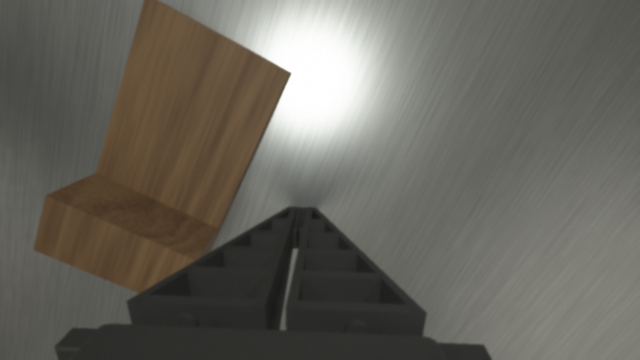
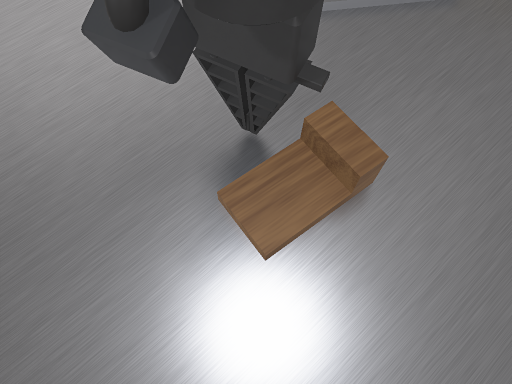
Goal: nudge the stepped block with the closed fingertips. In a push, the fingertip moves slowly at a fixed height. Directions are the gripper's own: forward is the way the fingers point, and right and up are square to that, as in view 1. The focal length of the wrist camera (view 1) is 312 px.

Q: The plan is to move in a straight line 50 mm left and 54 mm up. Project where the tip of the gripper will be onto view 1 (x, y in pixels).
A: (172, 84)

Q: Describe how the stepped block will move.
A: It slides, and turns counterclockwise by about 45° (seen from above).
